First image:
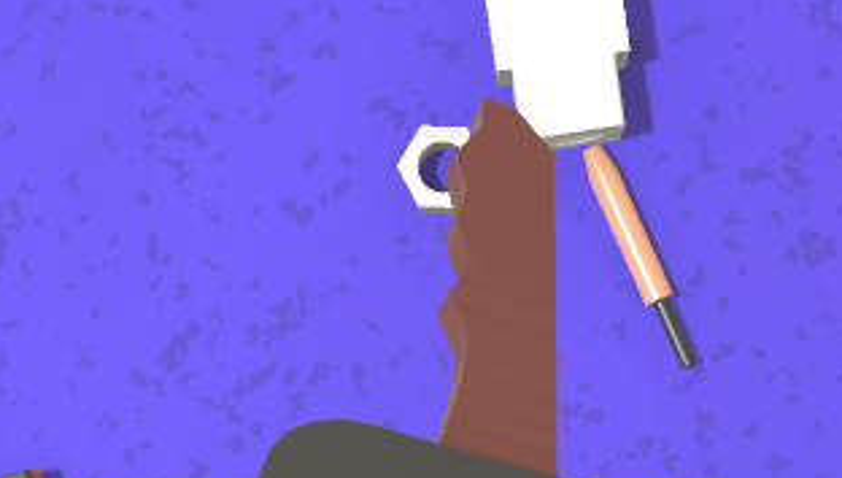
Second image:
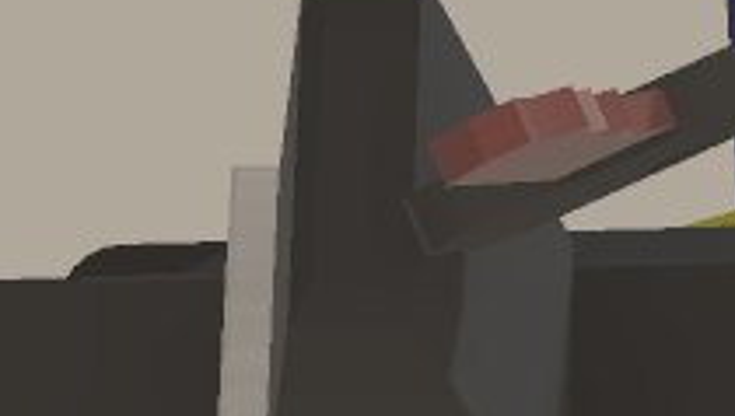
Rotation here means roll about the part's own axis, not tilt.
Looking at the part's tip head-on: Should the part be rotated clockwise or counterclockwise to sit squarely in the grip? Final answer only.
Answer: Clockwise
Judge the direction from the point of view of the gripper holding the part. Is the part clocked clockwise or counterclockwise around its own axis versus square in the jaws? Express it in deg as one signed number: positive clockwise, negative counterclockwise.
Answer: 23
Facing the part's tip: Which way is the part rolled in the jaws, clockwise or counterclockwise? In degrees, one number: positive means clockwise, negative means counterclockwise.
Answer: -23
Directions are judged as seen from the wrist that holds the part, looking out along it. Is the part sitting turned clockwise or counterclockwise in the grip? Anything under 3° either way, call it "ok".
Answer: Clockwise
